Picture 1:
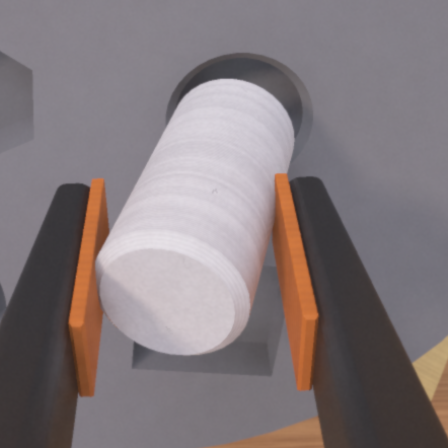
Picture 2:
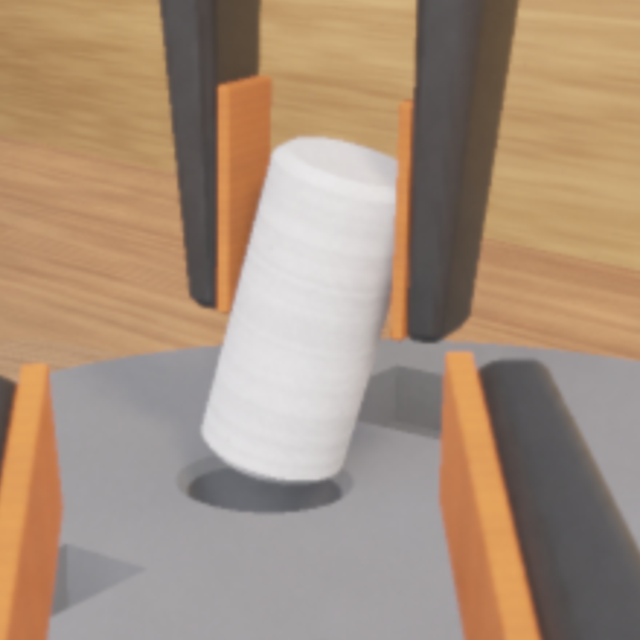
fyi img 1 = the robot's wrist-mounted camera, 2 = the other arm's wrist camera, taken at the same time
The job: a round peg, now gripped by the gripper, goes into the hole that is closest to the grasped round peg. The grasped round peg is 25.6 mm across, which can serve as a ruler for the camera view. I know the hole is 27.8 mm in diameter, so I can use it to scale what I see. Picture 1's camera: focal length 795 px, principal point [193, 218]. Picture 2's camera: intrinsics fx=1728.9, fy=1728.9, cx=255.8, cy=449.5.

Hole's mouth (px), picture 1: [239, 121]
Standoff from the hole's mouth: 5.6 mm
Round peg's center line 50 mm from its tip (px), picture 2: [344, 189]
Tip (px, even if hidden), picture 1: [234, 130]
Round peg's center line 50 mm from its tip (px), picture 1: [174, 284]
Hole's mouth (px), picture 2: [264, 480]
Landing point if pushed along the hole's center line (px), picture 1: [232, 118]
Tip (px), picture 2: [269, 453]
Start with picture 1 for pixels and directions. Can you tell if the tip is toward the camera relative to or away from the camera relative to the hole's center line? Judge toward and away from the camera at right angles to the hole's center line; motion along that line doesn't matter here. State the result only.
Toward
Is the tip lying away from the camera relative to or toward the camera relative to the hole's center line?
Toward
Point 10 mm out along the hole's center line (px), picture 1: [242, 145]
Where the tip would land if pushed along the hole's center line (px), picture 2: [269, 483]
